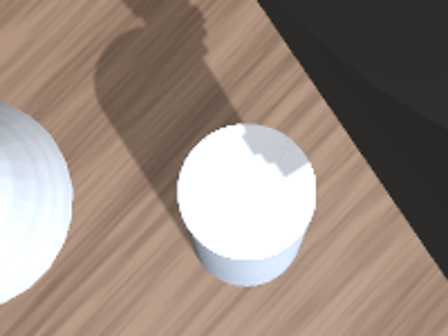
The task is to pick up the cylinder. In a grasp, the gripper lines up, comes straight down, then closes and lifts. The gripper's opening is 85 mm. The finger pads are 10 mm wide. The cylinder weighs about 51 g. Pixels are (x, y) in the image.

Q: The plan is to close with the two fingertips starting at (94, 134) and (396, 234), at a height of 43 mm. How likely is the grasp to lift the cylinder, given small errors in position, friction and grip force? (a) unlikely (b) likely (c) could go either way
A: b
